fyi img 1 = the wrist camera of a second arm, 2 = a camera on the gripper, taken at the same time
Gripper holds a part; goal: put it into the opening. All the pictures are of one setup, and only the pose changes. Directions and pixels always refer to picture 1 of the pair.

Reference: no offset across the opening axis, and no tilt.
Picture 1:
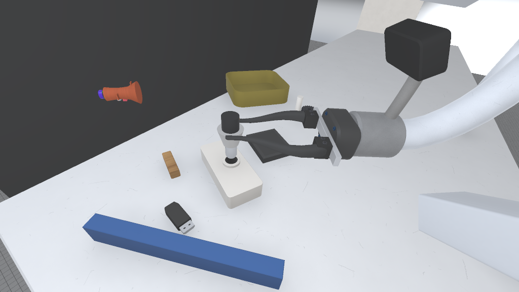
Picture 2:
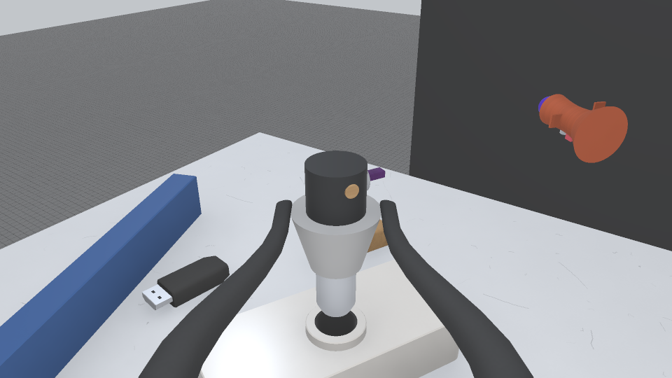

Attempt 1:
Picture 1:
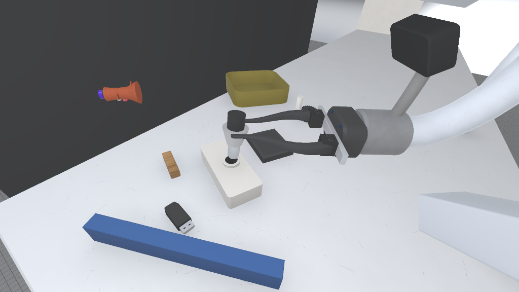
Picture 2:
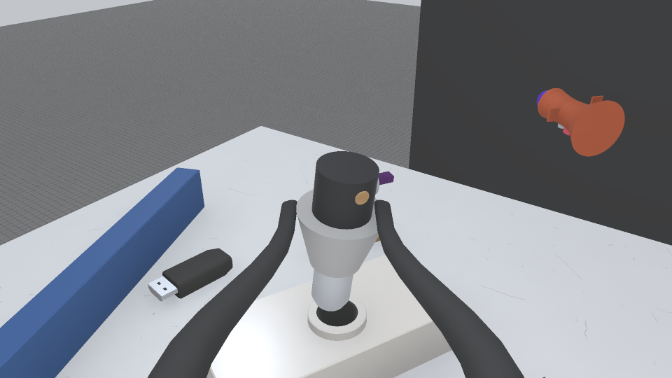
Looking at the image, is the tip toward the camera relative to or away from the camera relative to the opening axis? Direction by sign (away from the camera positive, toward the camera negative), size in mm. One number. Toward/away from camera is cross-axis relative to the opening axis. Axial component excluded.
-3.3
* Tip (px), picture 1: [233, 156]
